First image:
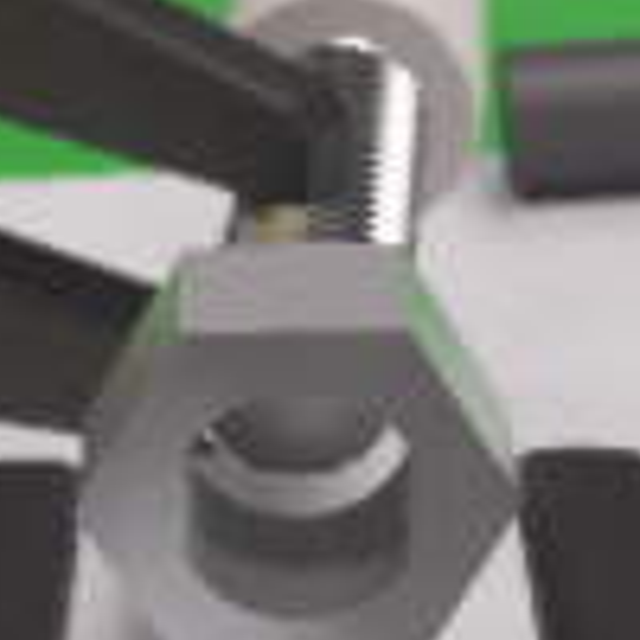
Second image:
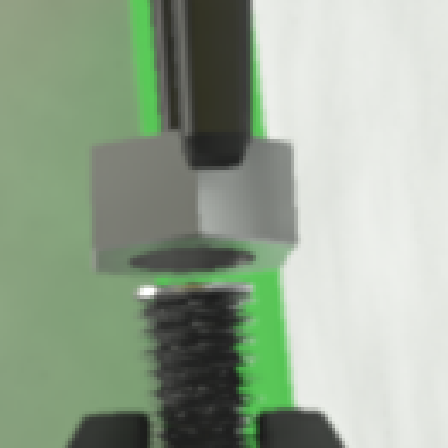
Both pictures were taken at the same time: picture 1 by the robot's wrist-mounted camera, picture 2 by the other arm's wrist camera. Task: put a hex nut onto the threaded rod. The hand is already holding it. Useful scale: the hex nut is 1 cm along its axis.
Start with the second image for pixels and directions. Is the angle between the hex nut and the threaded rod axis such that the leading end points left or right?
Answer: left
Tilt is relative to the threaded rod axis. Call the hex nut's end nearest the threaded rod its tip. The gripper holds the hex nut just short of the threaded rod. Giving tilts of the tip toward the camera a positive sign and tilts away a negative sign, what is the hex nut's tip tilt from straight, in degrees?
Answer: +5°
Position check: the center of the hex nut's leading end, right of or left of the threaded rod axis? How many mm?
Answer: right, 0.1 mm
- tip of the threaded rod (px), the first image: [294, 386]
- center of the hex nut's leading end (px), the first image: [295, 410]
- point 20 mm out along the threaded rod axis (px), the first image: [261, 573]
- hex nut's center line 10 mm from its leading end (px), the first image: [298, 506]
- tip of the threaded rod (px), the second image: [193, 287]
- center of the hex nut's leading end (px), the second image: [192, 260]
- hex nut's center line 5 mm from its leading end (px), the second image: [190, 210]
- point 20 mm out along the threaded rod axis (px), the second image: [179, 86]
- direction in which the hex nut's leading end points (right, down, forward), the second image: [0.03, 0.97, -0.24]
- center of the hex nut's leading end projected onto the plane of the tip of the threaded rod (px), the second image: [194, 287]
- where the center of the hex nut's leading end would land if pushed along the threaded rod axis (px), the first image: [299, 388]
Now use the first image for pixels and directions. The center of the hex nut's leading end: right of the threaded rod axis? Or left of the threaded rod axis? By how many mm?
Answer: right, 0.3 mm
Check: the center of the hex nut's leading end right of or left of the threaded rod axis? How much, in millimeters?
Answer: right, 0.3 mm
